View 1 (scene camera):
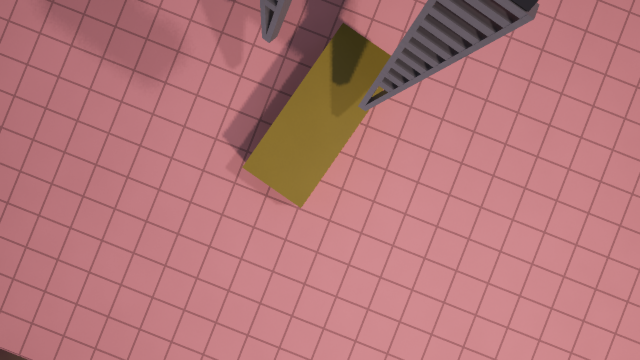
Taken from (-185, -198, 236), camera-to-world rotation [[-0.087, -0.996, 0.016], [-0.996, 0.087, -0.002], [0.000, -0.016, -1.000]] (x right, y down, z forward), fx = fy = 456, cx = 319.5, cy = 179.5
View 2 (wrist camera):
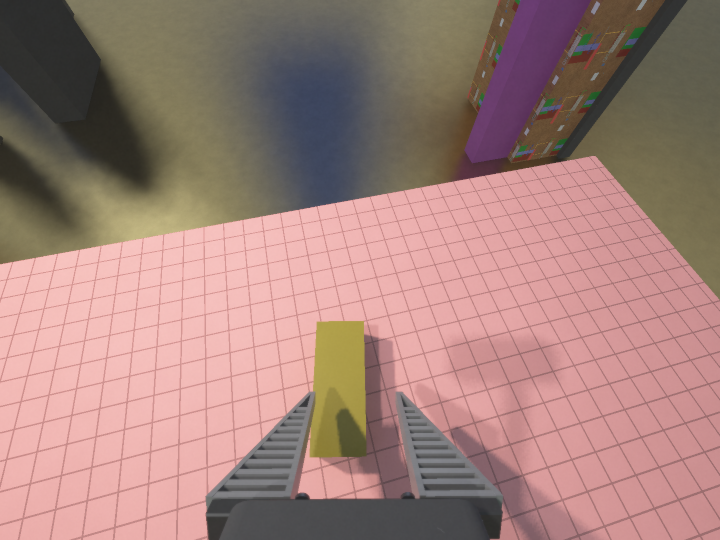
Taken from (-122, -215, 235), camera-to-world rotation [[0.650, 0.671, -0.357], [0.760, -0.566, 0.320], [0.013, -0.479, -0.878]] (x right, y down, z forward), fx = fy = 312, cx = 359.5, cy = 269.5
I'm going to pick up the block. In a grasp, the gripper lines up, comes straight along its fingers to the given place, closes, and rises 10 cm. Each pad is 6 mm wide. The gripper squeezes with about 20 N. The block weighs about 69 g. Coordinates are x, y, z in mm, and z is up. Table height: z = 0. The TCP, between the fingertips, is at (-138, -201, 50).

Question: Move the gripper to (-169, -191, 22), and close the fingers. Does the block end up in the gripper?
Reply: Yes

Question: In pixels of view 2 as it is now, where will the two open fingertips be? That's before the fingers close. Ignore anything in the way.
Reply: (305, 354) and (370, 354)
